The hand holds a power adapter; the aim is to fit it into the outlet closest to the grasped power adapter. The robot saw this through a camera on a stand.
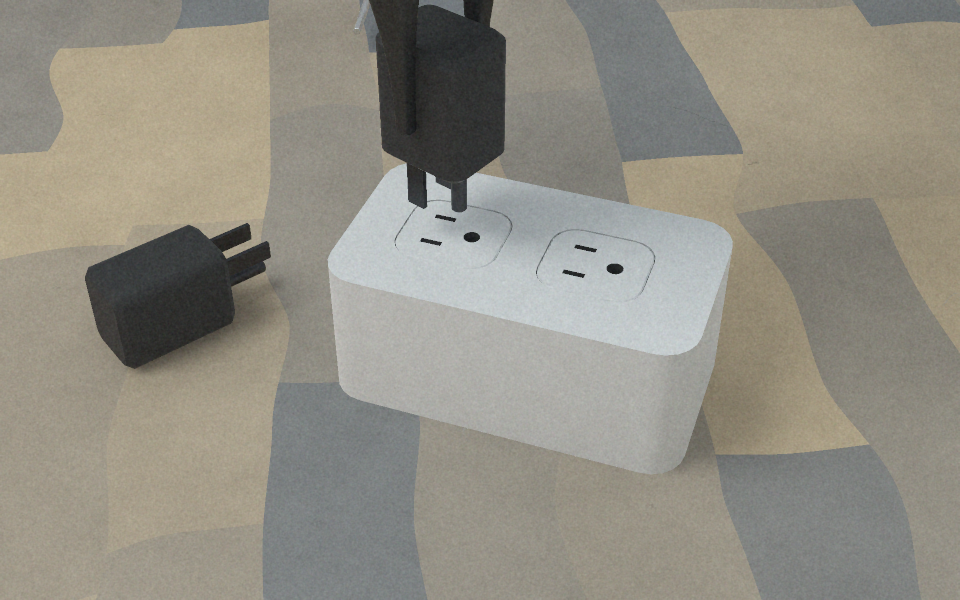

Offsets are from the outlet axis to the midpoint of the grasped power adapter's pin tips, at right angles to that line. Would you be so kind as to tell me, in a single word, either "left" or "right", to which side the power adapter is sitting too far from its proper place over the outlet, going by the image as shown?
left
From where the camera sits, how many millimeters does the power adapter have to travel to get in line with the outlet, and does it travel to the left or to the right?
3 mm, to the right
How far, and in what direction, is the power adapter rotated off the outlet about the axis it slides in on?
19.1 degrees clockwise
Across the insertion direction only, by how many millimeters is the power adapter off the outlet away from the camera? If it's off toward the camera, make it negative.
+1 mm
